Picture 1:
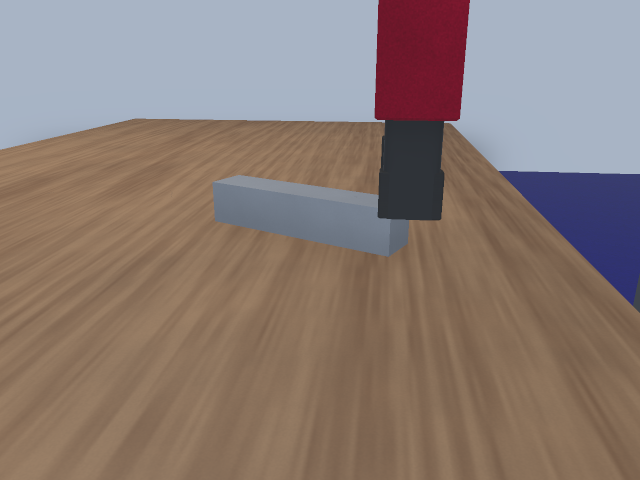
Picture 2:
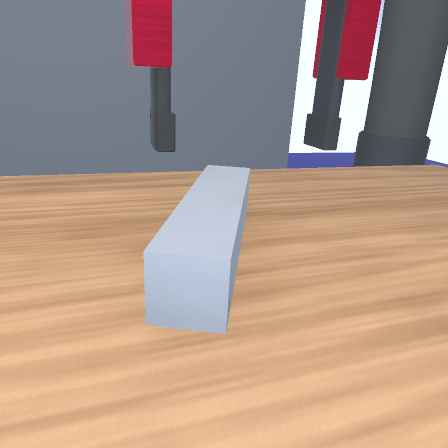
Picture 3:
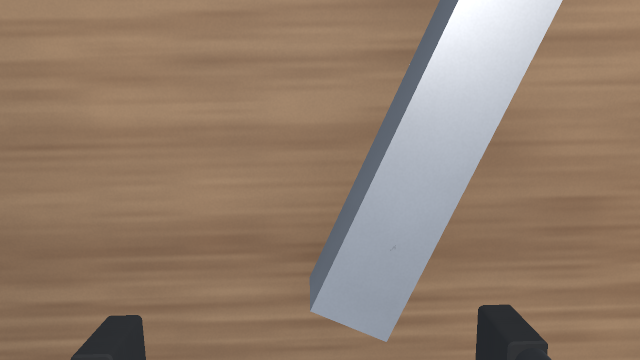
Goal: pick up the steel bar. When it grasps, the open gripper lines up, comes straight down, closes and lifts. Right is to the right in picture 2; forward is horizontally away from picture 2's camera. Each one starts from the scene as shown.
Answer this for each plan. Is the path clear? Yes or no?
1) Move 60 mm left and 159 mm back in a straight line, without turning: Yes
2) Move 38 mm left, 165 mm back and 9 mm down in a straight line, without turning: Yes
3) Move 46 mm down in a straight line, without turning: No
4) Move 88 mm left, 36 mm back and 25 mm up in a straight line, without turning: Yes
